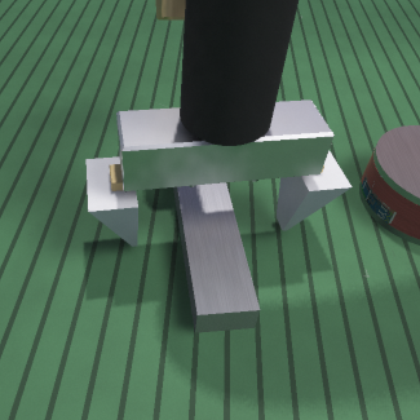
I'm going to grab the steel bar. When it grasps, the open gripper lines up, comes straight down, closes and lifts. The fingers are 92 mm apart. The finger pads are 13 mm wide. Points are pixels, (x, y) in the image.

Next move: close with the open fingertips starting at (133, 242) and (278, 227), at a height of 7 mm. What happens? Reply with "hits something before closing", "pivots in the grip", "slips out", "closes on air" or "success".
success
